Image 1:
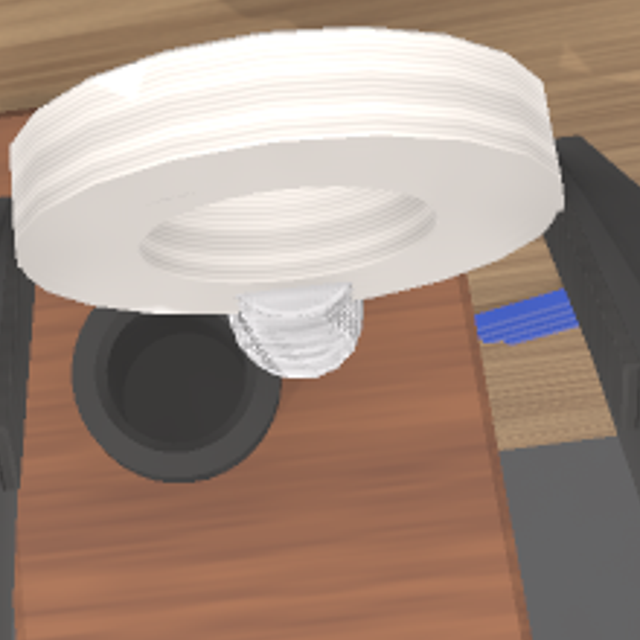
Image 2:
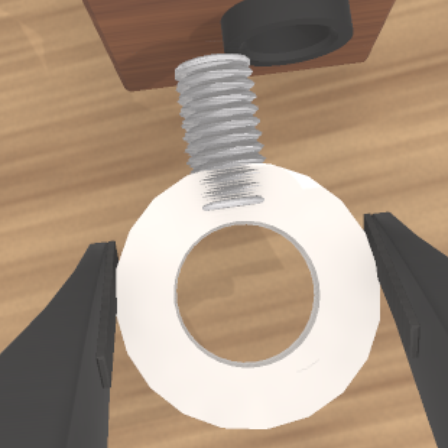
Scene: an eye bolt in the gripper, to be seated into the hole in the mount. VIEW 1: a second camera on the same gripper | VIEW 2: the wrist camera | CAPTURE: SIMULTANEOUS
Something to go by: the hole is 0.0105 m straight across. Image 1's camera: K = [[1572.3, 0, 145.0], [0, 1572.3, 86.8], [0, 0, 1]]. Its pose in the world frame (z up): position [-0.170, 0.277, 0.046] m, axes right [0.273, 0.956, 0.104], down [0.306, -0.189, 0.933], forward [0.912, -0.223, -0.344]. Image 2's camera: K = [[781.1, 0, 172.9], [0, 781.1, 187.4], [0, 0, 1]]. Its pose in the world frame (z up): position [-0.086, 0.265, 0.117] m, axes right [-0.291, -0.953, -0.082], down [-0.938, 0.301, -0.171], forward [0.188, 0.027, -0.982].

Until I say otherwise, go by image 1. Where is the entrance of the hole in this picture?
(175, 370)
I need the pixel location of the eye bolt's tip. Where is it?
(297, 315)
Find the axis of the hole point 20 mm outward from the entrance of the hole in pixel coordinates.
(153, 316)
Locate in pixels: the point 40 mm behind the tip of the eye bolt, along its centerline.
(272, 118)
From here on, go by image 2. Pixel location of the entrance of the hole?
(288, 44)
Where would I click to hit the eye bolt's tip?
(211, 64)
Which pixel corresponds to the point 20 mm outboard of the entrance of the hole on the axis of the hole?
(310, 205)
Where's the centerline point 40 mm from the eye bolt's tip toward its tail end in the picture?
(259, 386)
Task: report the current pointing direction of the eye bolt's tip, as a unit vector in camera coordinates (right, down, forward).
[-0.14, -0.98, 0.12]
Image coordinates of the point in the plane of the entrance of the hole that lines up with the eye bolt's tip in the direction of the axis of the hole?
(211, 61)
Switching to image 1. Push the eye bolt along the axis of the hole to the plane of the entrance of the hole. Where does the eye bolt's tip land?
(297, 316)
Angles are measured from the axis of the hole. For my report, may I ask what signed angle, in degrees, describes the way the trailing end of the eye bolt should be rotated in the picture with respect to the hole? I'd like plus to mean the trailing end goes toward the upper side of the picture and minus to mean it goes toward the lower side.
-3.1°
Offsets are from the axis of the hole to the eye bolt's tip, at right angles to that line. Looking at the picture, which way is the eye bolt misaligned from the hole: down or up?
Up
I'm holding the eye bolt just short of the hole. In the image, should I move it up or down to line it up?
down
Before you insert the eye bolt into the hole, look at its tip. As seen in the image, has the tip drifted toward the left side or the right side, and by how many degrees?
The right side, 1.9 degrees
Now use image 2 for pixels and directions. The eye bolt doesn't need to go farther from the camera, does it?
No, it doesn't.
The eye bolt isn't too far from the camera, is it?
Yes, it is.
